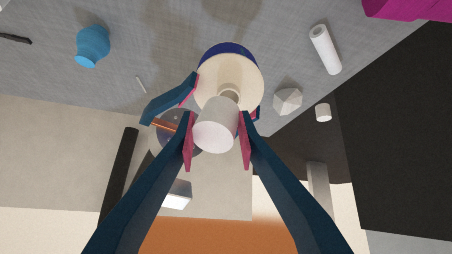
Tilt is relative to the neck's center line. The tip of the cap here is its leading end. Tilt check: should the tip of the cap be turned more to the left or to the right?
left
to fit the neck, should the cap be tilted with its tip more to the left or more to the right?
left
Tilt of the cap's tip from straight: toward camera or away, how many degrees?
Toward, 3.5°
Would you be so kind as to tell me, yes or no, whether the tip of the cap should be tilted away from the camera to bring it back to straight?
Yes
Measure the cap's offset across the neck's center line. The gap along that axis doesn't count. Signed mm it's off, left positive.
5 mm
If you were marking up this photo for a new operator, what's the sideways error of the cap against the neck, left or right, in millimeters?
Left, 5 mm
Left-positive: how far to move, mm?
-5 mm
